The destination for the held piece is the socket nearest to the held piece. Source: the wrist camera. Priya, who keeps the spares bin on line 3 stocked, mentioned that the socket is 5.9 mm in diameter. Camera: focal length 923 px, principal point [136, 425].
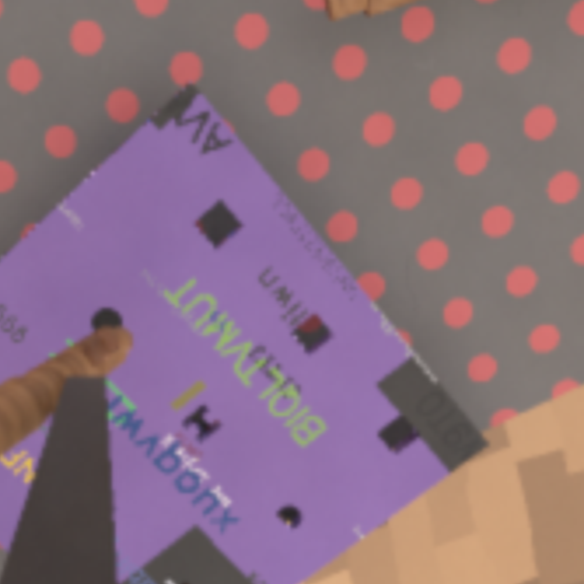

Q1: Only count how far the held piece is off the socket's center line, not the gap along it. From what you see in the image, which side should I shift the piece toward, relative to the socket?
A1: The left

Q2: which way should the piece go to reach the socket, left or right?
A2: left

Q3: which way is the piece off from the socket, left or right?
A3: right

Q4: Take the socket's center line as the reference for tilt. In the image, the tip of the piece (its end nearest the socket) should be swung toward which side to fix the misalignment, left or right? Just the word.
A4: left

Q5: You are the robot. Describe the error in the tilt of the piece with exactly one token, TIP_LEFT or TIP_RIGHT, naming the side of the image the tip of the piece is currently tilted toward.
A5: TIP_RIGHT

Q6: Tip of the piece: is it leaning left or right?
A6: Right.
